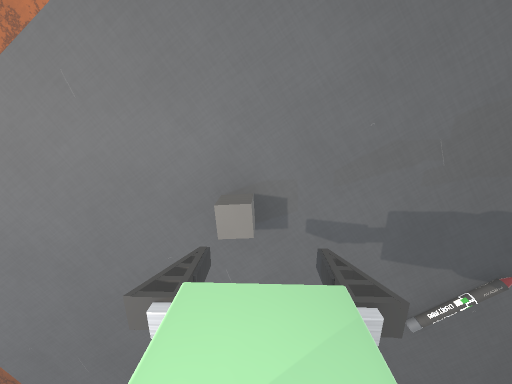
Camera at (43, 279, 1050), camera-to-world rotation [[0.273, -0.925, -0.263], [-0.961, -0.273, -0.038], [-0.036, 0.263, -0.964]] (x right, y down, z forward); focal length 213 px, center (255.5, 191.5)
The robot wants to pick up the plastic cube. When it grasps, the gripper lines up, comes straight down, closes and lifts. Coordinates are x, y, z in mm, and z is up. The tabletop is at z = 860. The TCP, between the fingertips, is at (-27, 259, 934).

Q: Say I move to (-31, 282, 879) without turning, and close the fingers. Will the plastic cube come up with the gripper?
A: Yes.

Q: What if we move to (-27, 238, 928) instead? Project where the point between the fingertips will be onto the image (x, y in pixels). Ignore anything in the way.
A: (295, 260)

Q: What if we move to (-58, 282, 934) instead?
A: (216, 288)
